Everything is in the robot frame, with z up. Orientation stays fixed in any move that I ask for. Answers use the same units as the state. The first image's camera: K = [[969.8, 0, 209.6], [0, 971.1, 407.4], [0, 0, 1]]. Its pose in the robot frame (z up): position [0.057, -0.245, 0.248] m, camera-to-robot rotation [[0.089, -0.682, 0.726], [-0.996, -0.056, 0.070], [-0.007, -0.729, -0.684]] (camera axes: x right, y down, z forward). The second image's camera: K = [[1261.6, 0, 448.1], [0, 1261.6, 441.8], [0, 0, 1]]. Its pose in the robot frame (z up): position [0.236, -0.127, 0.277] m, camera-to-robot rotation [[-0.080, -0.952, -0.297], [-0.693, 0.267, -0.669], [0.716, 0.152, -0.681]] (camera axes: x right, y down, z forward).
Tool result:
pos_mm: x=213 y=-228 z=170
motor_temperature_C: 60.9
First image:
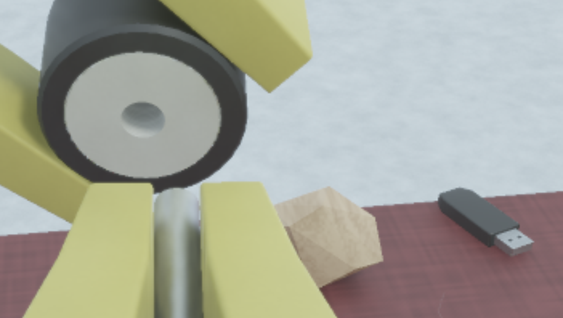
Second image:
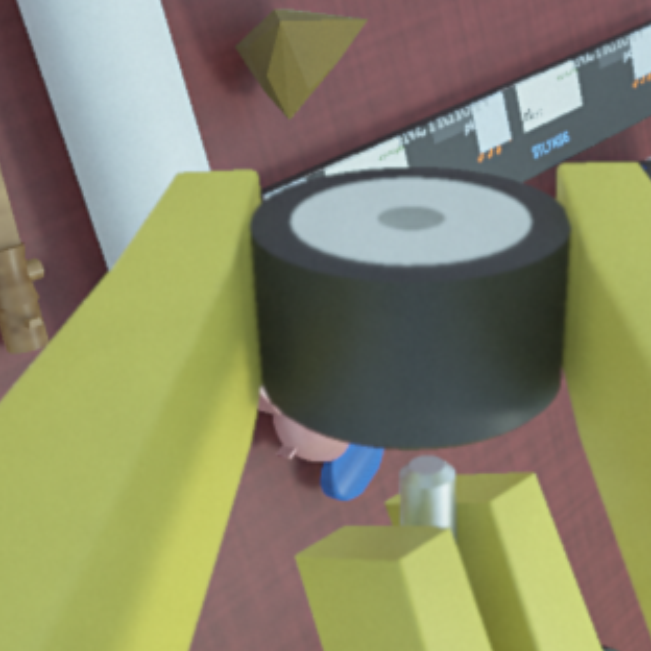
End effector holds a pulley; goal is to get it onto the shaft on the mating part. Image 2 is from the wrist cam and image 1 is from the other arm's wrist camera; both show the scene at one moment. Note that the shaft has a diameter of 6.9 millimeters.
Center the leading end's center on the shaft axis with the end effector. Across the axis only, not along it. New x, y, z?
x=214 y=-233 z=167
